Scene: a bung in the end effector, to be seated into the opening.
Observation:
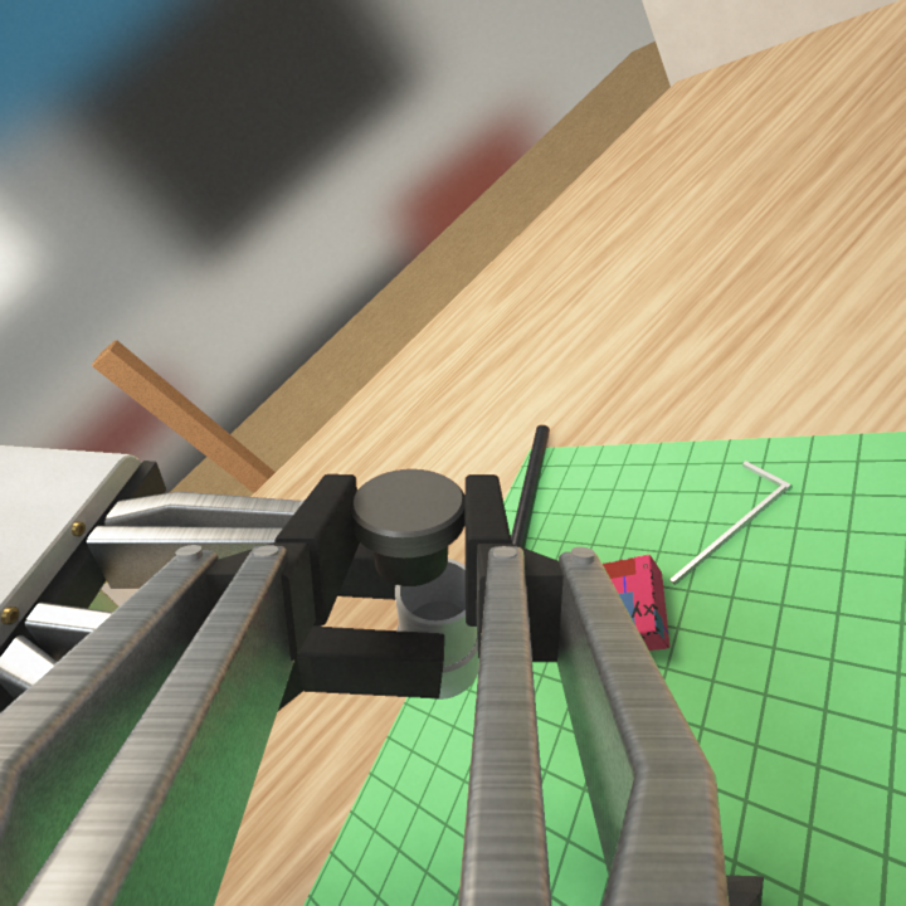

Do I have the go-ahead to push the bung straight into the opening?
Not yet. Tilt the bung's rear end 7° nearer to the camera, pivoting on its leading end. Shift the bung 7.1 mm to the right. Then push it straight in.
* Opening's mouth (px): [437, 589]
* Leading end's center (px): [411, 560]
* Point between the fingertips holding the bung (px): [411, 510]
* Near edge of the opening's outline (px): [439, 620]
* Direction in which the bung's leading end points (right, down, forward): [0.00, 0.85, 0.53]
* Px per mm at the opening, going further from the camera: 2.6
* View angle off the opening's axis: 38°
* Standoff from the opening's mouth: 13.7 mm
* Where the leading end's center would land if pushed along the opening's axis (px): [414, 589]
